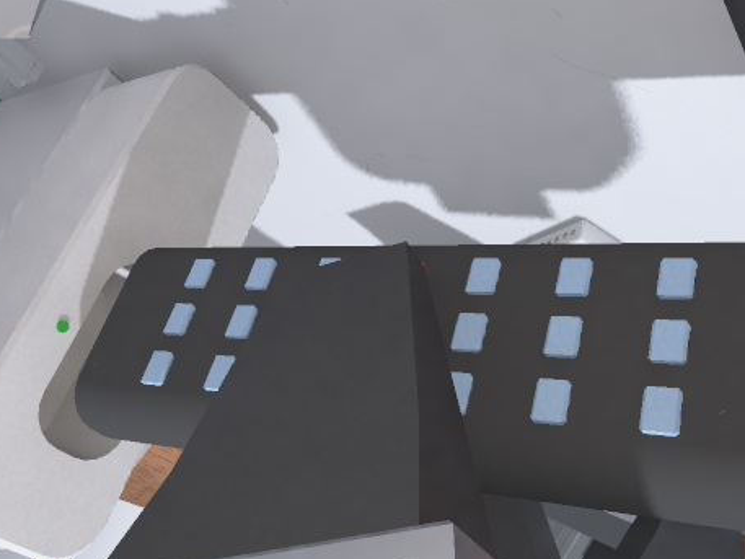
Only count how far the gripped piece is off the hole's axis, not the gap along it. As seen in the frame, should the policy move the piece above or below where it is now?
Below
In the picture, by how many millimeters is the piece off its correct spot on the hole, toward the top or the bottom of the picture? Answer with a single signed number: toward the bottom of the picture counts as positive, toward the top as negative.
-3.4 mm
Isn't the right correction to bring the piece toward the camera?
Yes
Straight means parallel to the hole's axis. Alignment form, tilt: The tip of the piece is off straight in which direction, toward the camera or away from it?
The tip is off straight by 11° toward the camera.
